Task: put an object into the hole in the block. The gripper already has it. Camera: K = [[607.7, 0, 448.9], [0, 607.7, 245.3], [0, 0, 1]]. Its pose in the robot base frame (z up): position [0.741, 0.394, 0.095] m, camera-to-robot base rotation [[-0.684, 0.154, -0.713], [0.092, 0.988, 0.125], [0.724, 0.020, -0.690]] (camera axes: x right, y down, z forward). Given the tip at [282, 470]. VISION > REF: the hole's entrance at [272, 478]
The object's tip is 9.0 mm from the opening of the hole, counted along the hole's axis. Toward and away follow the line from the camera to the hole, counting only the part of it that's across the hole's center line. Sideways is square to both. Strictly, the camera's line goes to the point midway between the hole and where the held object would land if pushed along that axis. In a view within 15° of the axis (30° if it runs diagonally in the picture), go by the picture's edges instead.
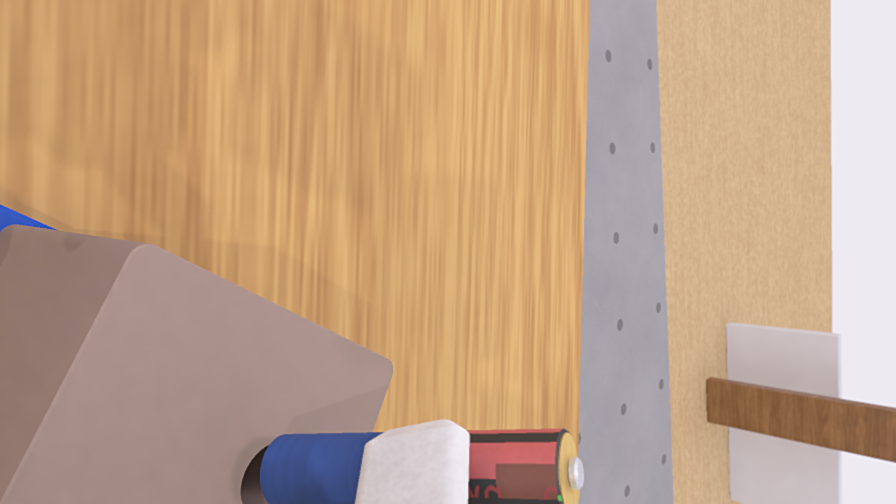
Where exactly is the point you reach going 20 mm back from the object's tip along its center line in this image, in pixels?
[398, 471]

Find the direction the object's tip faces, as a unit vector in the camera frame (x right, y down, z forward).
[-0.91, 0.14, 0.40]

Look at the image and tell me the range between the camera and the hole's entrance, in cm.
11.3 cm

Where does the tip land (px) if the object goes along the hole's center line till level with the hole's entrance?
[246, 453]

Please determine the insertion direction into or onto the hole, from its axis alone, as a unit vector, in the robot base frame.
[0.10, -0.07, -0.99]

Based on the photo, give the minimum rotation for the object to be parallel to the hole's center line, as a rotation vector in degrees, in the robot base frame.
[-10, 15, -2]

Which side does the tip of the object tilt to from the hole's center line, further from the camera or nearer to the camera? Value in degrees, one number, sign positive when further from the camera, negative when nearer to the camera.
-4

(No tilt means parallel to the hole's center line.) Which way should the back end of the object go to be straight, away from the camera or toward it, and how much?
Toward the camera, 4 degrees.

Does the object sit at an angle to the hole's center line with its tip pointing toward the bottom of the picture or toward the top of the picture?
Down

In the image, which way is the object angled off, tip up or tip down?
Tip down

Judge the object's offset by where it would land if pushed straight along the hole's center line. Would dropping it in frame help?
Yes

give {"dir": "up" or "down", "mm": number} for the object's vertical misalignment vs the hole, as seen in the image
{"dir": "up", "mm": 1.6}

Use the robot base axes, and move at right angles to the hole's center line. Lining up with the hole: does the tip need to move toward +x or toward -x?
-x

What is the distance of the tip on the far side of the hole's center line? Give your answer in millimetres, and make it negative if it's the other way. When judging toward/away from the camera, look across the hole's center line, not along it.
-7.6

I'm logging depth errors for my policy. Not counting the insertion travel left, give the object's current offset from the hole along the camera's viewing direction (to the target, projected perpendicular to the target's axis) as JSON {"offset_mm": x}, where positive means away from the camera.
{"offset_mm": -7.6}
